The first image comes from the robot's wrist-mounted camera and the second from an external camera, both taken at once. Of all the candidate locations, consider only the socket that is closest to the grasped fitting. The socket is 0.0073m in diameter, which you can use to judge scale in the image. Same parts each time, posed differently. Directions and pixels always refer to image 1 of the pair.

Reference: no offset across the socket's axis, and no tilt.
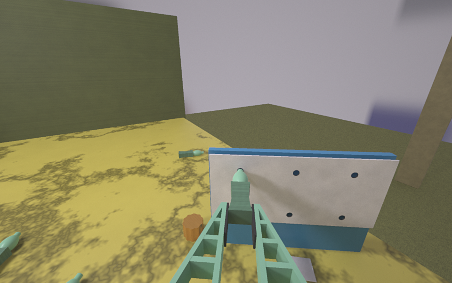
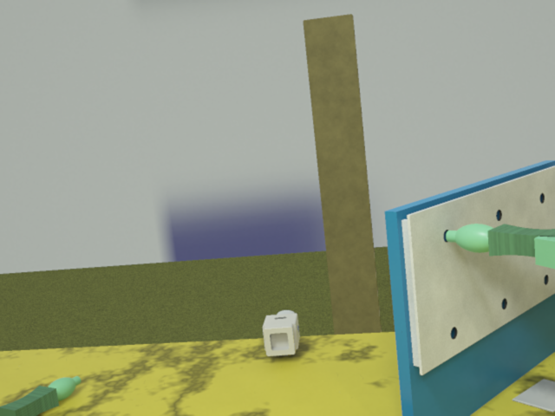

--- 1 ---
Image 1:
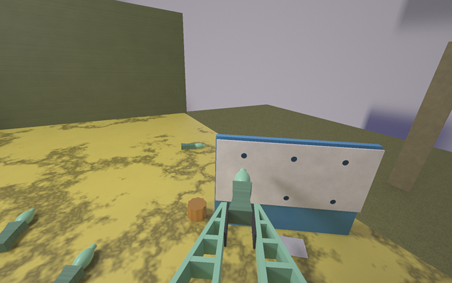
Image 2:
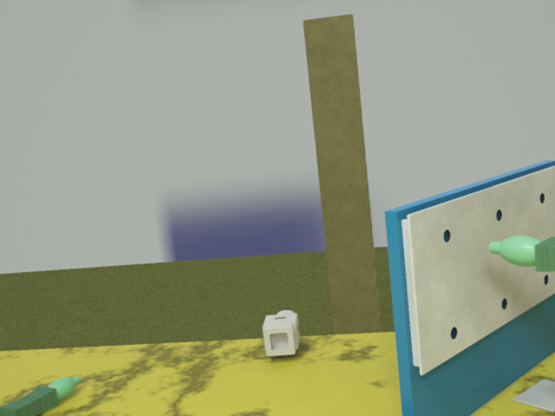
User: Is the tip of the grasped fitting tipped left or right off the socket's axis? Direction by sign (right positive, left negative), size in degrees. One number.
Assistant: 2.6
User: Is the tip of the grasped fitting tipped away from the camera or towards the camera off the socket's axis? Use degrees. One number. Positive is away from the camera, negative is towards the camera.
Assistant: -1.2
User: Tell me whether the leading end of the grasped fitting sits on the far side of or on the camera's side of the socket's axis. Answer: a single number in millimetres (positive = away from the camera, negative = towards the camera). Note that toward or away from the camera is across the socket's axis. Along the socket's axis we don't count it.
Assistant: 4
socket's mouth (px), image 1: (244, 155)
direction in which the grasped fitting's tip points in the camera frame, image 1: [0.12, -0.39, 0.91]
